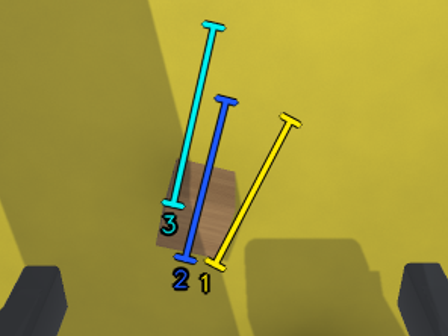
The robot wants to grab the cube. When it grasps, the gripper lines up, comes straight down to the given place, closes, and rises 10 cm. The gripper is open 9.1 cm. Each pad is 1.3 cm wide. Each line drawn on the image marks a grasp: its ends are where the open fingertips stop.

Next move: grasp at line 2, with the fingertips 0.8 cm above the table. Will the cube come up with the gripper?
Yes
